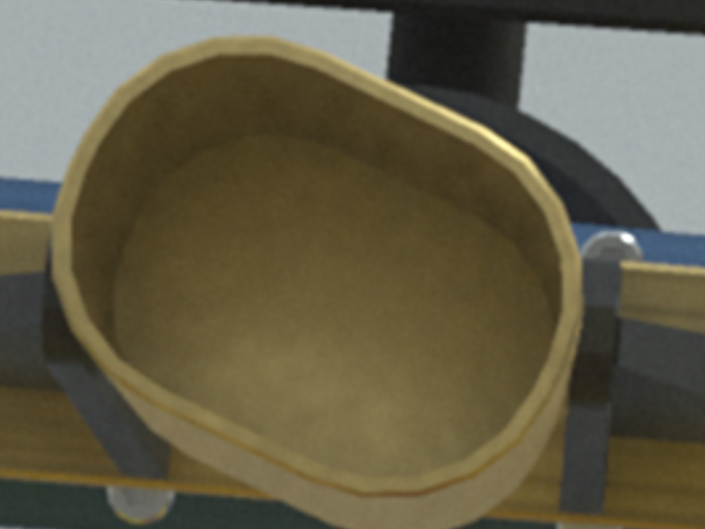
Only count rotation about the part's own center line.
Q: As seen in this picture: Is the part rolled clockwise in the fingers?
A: Yes
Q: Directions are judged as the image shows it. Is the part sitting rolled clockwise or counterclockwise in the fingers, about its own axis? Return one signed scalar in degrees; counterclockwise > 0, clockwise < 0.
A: -21
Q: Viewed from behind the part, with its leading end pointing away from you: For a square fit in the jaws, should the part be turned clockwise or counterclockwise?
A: Clockwise
